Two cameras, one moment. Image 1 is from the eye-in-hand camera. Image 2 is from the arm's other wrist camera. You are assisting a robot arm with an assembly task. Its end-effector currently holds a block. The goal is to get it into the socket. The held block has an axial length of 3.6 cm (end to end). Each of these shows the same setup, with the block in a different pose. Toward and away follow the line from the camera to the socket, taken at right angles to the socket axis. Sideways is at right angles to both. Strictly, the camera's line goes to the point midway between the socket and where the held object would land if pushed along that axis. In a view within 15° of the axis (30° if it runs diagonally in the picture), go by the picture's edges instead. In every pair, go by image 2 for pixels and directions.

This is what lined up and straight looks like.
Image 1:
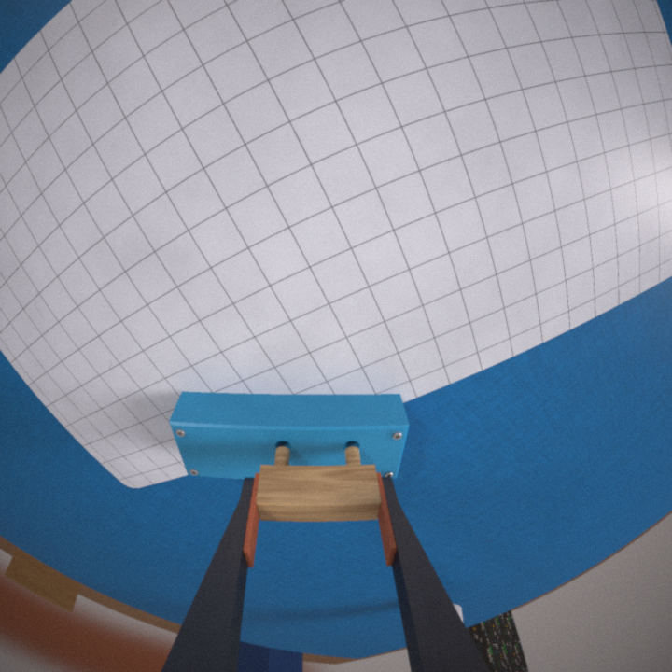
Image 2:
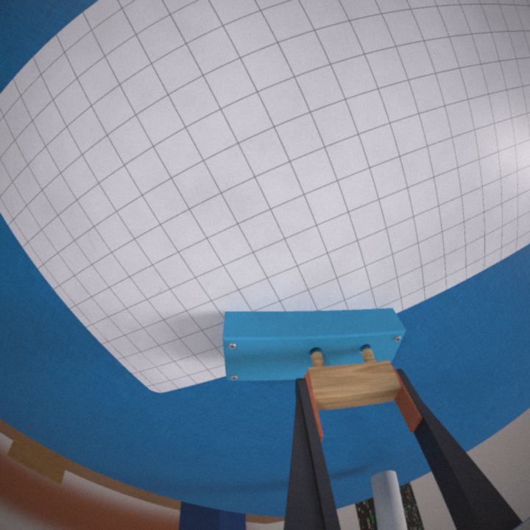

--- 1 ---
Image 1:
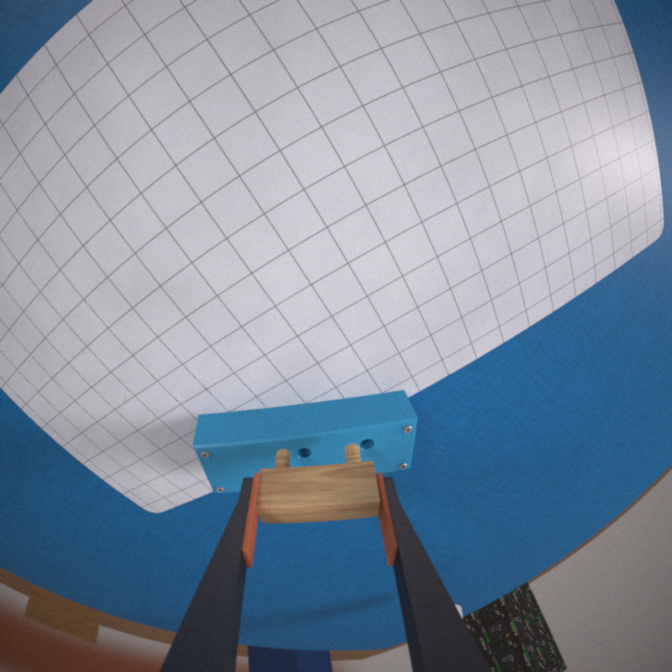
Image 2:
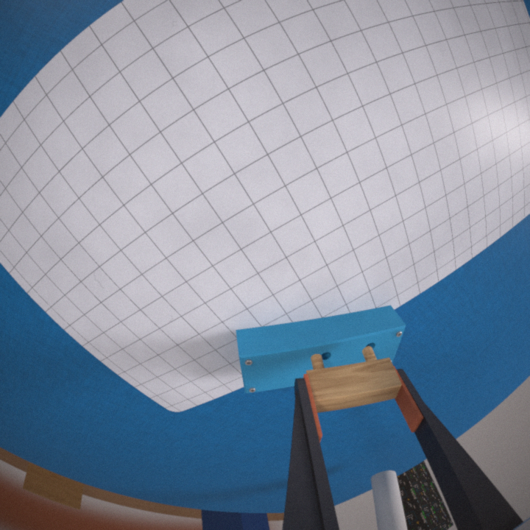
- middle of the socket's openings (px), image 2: [348, 351]

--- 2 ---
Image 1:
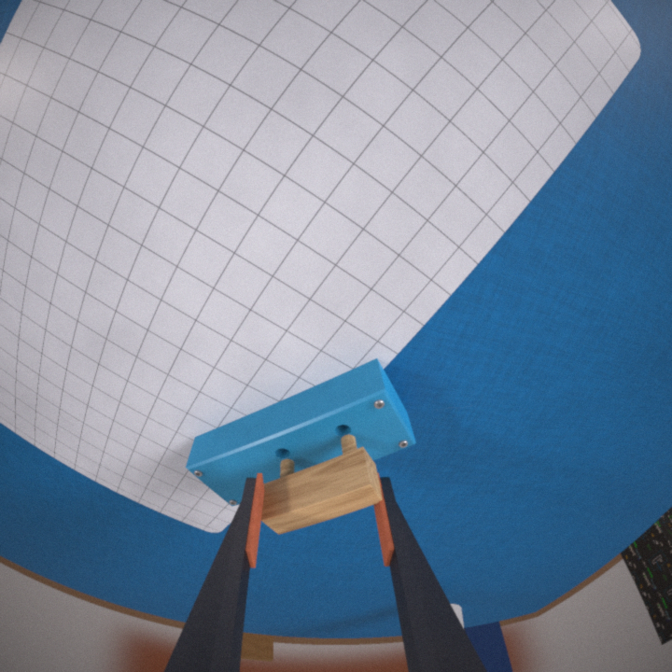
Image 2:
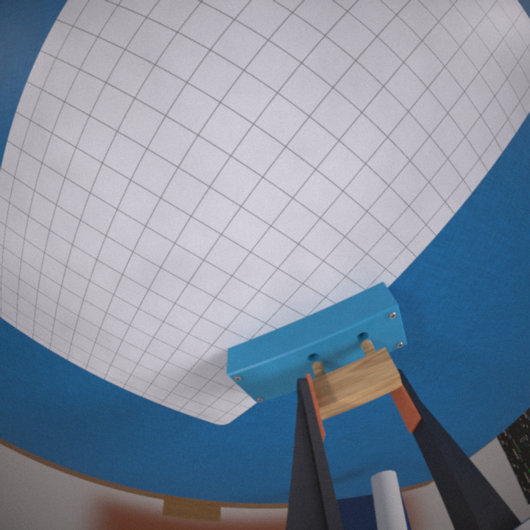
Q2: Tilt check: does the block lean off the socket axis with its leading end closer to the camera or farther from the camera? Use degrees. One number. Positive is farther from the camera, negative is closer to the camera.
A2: 1
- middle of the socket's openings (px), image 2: [338, 347]

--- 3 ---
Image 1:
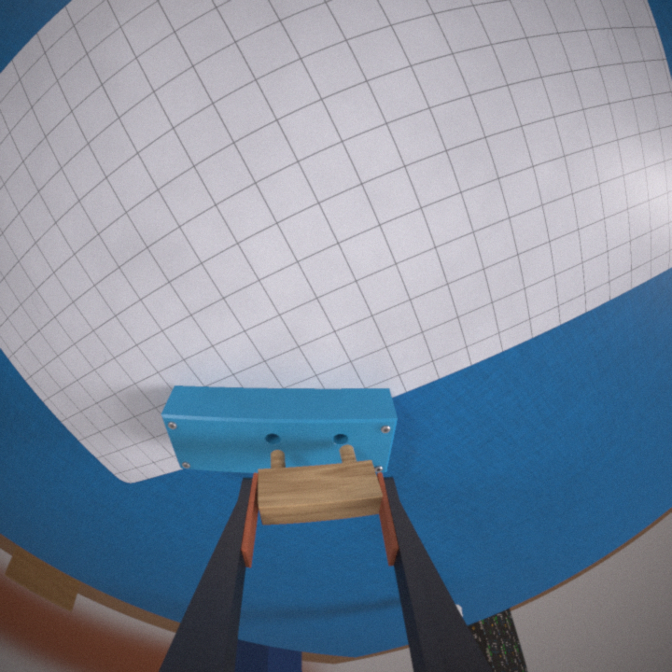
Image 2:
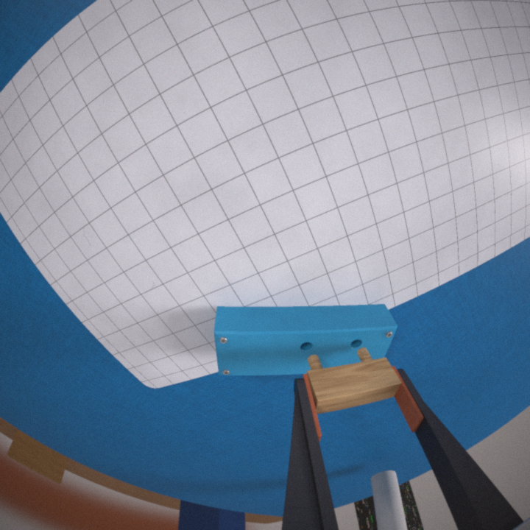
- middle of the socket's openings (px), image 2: [331, 345]
